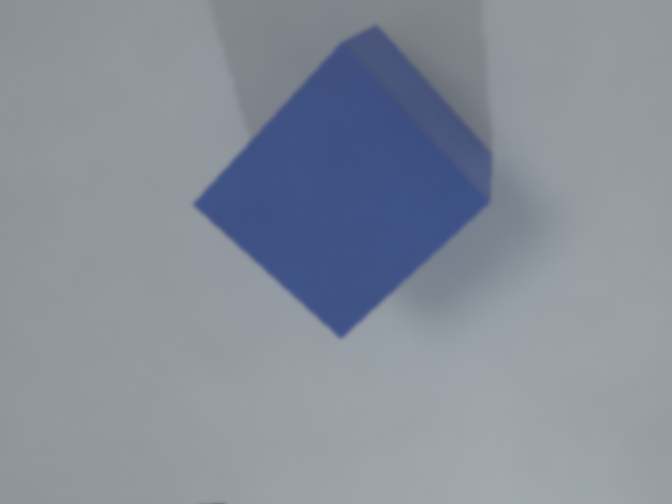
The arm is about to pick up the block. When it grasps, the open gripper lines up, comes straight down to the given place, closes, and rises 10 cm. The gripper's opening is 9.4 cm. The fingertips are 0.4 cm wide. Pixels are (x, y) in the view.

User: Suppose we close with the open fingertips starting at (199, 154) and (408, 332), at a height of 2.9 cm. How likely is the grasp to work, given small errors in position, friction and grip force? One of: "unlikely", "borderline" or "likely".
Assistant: borderline
